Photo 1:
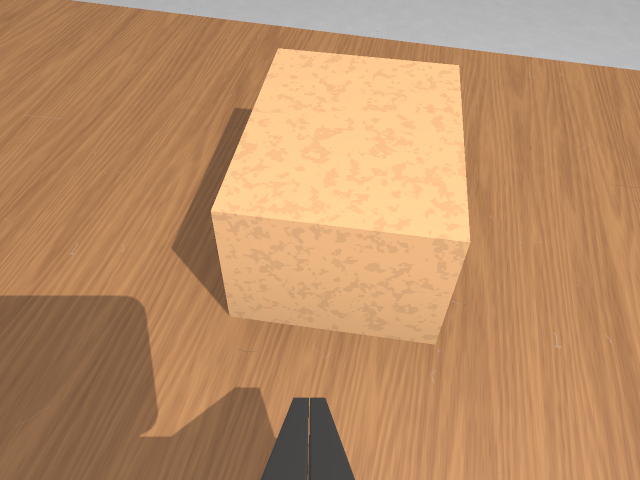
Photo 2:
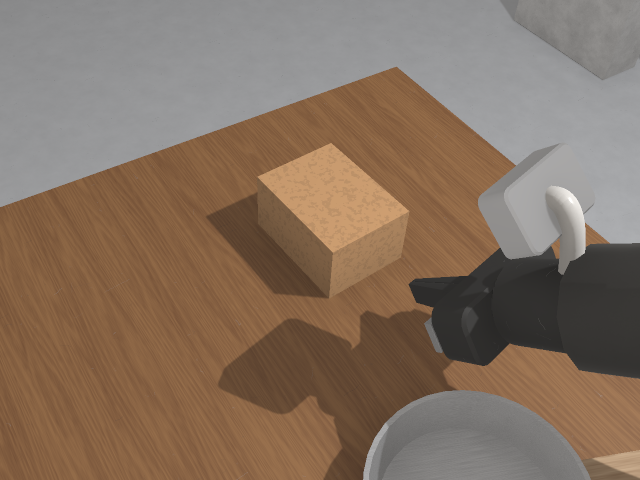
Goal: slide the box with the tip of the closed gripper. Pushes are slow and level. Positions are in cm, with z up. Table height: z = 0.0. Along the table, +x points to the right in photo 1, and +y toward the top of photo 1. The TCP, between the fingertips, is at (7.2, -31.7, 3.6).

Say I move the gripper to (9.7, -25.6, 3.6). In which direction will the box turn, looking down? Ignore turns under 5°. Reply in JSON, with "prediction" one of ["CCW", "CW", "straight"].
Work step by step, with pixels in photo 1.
The push goes from (309, 426) to (388, 246).
In photo 1, it goes mostly up.
The center of mass is at (350, 184). Projected to the push's height, it's at (351, 167).
The push's line passes right of the center of mass.
Pushing up, right of the center of mass, turns it counterclockwise.
Answer: {"prediction": "CCW"}
